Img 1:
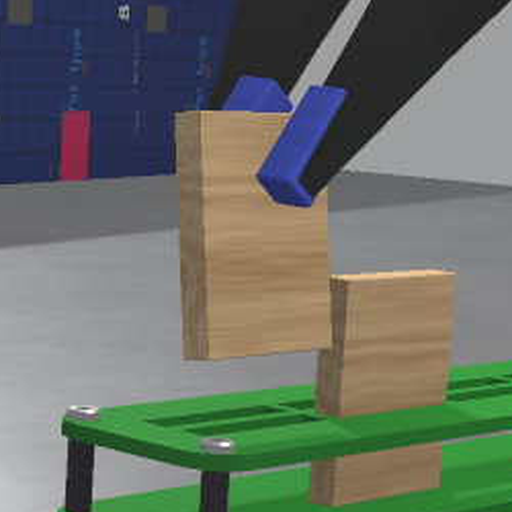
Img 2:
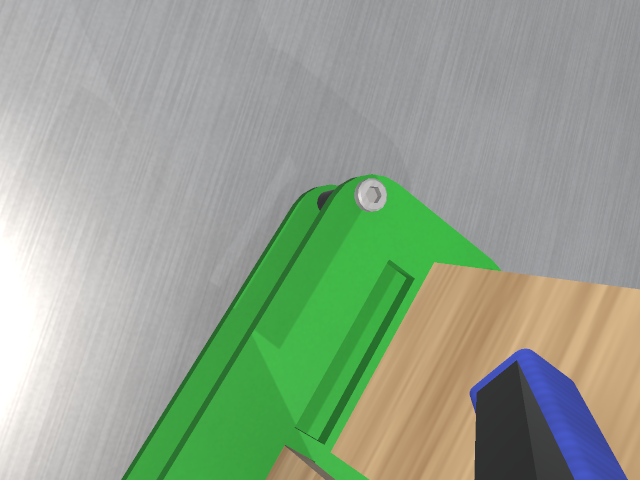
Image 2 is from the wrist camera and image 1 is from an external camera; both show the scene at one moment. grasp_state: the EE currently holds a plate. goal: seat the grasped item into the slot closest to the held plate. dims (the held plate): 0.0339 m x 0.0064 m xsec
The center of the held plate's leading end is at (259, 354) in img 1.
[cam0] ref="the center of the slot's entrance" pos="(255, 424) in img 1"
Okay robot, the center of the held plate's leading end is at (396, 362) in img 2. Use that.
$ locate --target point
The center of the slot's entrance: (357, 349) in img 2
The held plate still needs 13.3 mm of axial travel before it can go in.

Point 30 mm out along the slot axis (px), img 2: (462, 382)
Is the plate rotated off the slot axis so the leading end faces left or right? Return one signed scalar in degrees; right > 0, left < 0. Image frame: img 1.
5.8
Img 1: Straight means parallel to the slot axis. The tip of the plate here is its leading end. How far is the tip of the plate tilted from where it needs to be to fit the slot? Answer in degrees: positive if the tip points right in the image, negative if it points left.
+5.8°
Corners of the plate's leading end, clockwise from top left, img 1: (183, 360), (306, 348), (332, 348), (208, 360)
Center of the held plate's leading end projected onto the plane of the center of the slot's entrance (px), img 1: (254, 424)
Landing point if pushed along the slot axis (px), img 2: (358, 349)
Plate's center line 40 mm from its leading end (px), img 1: (252, 137)
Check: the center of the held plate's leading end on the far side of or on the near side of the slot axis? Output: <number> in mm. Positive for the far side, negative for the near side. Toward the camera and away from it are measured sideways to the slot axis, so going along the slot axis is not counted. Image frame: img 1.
0
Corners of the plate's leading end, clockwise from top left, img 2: (433, 262), (456, 282), (358, 468), (329, 451)
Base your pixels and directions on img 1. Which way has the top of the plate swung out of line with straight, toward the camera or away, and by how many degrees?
Away from the camera, 5.2°
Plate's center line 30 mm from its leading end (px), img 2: (557, 422)
